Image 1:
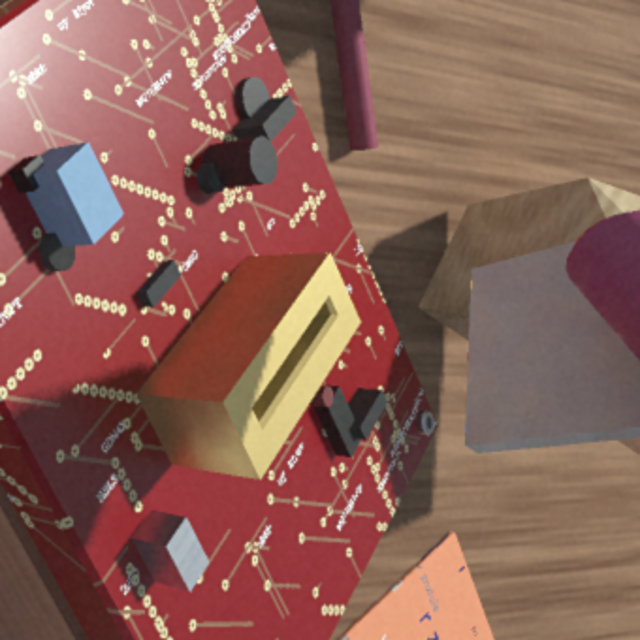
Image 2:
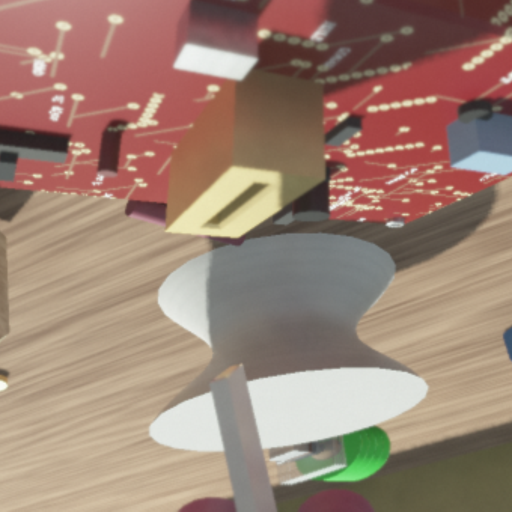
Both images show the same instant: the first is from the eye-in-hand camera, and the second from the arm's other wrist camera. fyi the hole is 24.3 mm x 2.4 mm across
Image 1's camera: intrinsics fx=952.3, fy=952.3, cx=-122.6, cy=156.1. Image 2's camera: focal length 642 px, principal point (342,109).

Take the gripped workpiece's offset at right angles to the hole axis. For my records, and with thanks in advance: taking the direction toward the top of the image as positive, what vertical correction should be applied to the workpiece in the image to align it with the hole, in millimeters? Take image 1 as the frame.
-1 mm
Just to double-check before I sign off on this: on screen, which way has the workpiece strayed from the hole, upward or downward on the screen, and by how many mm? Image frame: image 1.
Upward, 1 mm
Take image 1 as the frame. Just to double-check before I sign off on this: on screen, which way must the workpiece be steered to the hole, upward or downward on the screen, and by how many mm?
Downward, 1 mm
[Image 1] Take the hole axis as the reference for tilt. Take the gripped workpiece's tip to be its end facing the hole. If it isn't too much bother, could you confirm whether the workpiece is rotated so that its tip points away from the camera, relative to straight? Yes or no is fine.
Yes
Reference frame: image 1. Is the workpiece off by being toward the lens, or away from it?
Away from the lens, 1 mm.
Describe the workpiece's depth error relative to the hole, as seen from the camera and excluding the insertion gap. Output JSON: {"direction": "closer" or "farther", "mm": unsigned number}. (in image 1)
{"direction": "farther", "mm": 1}
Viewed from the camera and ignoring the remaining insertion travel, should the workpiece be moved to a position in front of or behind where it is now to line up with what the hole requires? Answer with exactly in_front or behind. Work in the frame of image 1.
in_front
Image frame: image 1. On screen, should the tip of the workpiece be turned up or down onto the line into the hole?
up
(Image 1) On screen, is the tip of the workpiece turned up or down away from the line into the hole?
down
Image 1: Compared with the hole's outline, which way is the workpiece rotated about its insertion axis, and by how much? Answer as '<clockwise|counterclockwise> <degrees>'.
counterclockwise 24.4
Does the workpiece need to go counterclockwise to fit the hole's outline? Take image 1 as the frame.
No
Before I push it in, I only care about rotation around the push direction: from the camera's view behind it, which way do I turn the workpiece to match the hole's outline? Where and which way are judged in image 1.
Clockwise
